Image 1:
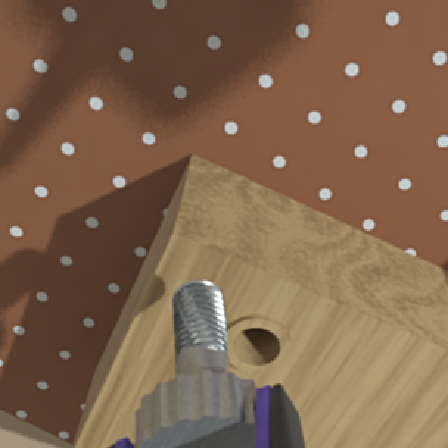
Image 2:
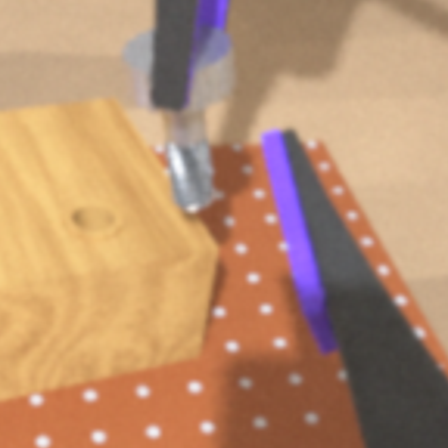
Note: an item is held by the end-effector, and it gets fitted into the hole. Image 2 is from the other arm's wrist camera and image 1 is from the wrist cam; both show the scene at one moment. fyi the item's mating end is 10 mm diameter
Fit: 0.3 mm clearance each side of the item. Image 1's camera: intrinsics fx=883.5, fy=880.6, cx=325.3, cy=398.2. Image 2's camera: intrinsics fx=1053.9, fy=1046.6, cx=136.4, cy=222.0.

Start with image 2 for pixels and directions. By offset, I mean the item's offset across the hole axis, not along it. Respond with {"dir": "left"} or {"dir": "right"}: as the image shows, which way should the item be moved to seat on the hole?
{"dir": "left"}

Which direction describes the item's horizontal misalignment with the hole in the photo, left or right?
Right

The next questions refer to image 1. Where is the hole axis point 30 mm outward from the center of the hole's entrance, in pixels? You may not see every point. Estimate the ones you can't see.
(249, 437)

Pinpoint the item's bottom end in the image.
(198, 297)

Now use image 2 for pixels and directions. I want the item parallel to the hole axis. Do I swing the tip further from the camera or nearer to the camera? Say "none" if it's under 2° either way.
none

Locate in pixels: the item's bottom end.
(192, 198)

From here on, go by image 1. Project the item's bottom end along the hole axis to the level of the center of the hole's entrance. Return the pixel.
(204, 260)

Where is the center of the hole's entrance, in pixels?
(256, 346)

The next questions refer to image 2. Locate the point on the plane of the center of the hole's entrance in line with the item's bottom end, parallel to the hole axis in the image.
(185, 243)

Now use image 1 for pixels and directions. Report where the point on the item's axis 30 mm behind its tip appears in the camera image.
(205, 415)

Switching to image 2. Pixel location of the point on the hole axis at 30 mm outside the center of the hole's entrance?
(101, 116)

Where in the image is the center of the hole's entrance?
(93, 218)

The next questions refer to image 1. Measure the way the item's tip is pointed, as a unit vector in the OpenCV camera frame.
[-0.14, -0.75, 0.65]

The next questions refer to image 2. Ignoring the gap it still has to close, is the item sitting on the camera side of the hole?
Yes

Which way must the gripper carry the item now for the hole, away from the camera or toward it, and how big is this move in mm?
Away from the camera, 5.8 mm.

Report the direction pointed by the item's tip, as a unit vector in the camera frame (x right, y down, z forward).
[0.12, 0.80, 0.59]
